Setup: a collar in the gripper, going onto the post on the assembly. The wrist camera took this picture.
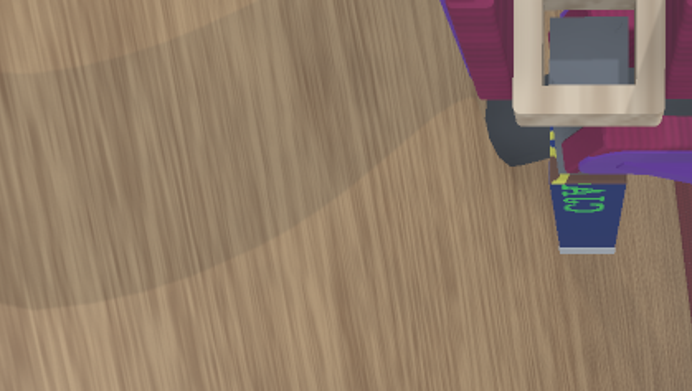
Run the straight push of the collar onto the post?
Yes. It's lined up and straight, so push it straight on.
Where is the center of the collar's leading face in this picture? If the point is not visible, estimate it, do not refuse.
(589, 54)
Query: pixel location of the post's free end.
(588, 56)
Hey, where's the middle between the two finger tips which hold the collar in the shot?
(589, 50)
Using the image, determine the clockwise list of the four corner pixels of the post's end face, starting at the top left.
(549, 17), (628, 16), (628, 95), (549, 95)
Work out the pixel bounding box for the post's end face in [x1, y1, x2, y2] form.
[549, 16, 628, 95]
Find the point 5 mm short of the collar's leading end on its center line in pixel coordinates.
(589, 40)
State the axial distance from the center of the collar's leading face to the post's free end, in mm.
1.5 mm
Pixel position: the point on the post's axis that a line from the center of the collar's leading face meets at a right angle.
(588, 52)
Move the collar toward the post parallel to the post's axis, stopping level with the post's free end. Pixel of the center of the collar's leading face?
(588, 58)
